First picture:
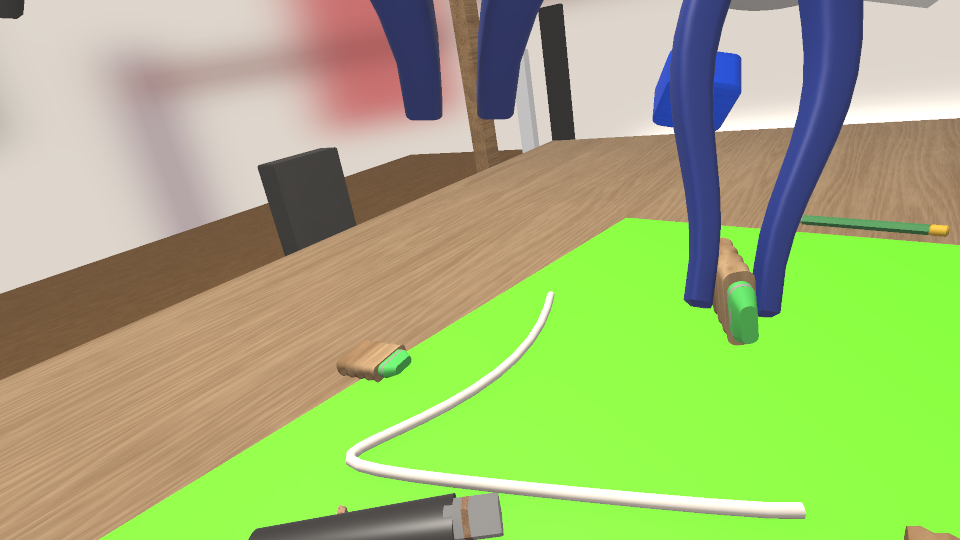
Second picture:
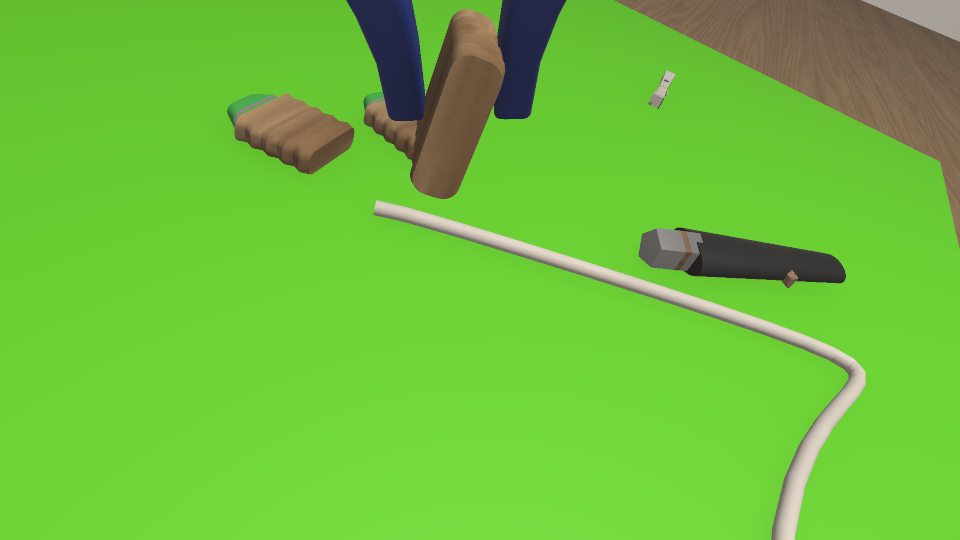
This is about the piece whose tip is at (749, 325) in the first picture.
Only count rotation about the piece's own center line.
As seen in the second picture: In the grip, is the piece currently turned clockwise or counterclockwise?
Clockwise
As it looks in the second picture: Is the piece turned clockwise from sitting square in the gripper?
Yes
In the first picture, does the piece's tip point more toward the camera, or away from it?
Toward
